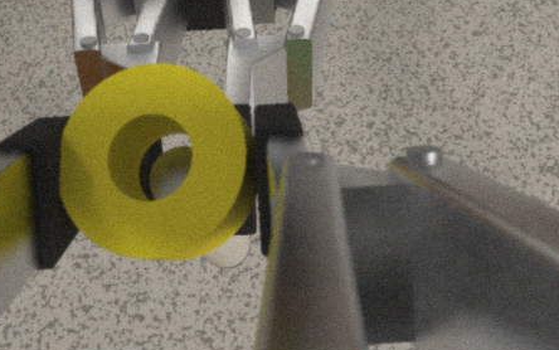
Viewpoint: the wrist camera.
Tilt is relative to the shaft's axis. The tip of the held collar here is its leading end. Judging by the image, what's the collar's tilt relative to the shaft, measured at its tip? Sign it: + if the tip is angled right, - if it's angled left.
7°
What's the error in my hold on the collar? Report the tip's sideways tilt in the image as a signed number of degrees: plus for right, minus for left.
7°
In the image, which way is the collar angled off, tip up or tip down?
Tip up
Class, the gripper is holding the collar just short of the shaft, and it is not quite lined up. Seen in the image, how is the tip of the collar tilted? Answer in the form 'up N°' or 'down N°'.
up 2°
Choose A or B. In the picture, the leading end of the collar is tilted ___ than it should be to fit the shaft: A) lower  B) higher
B
